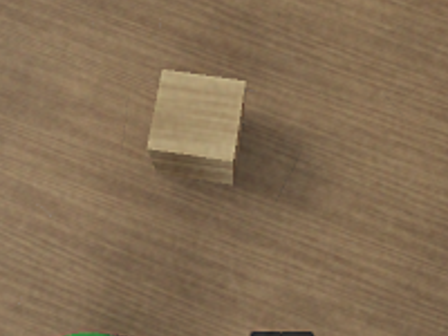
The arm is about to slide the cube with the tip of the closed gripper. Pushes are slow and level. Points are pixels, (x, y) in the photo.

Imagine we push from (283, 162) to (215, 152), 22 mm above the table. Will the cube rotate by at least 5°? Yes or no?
Yes
